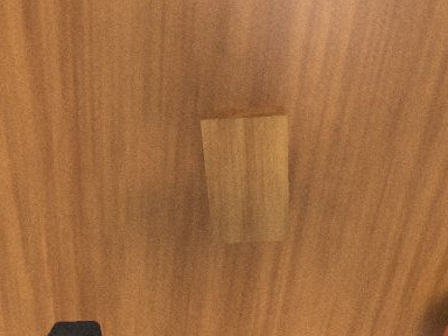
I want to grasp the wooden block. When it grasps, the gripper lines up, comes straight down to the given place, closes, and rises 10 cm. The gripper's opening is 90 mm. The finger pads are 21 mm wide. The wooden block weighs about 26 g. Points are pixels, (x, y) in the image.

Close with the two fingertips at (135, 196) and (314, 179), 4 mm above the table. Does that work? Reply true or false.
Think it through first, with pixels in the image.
Way in: clear.
The fingers overlap it by 15 mm from their tips.
Width at the pads: 36 mm
Once gripped, the pads press on it head-on.
Weight: about 26 g
Center of mass: (247, 176), 7 mm horizontally from the middle of where it's gripped
The pads can hold that.
Answer: true
